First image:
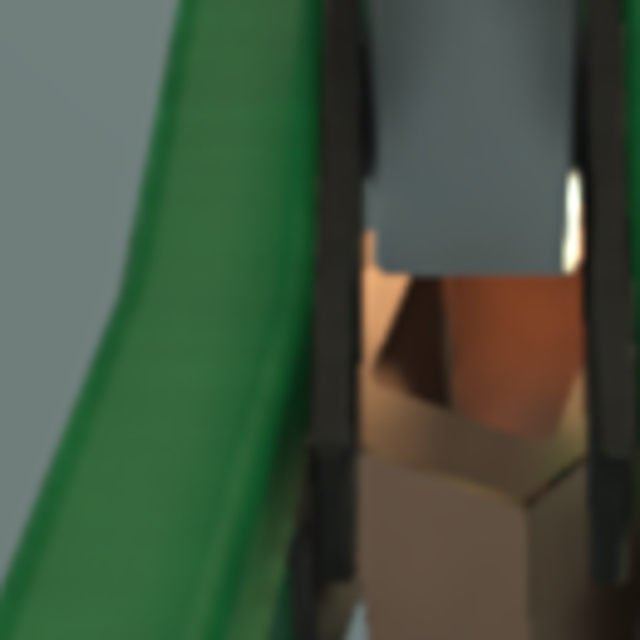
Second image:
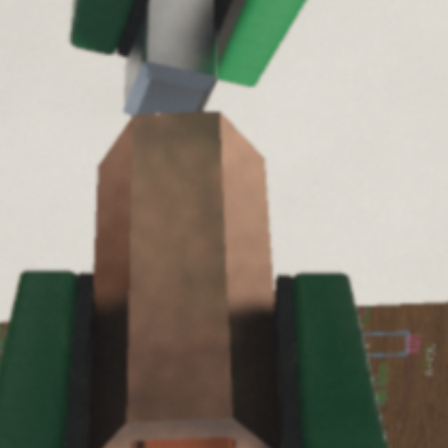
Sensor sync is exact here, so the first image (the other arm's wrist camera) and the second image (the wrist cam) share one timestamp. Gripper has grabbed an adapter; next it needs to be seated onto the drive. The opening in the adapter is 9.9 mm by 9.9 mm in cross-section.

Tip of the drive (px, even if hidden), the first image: [473, 197]
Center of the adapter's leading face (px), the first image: [492, 326]
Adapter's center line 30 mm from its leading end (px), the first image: [501, 549]
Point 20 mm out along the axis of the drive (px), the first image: [473, 376]
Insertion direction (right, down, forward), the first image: [0.00, -0.62, -0.78]
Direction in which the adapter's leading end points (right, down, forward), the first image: [-0.02, -0.61, -0.79]
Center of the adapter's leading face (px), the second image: [181, 160]
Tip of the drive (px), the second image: [169, 103]
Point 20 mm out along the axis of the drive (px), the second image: [167, 233]
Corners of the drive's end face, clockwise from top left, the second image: [147, 74], [210, 88], [191, 131], [129, 118]
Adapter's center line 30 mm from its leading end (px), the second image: [184, 387]
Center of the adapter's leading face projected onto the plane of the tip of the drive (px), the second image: [181, 95]
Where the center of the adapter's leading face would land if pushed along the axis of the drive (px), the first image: [493, 230]
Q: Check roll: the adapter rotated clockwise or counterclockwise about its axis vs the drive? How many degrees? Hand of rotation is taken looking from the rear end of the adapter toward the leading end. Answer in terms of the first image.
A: Counterclockwise, 21 deg
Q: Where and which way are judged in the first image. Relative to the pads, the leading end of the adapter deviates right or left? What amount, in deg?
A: Left, 1 deg
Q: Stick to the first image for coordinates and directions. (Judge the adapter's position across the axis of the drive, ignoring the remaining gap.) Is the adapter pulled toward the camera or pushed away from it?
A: pulled
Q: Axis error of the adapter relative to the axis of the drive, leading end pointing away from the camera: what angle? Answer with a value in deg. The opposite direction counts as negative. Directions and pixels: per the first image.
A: -1
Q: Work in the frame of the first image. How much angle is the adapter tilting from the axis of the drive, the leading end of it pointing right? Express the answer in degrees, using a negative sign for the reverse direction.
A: -1
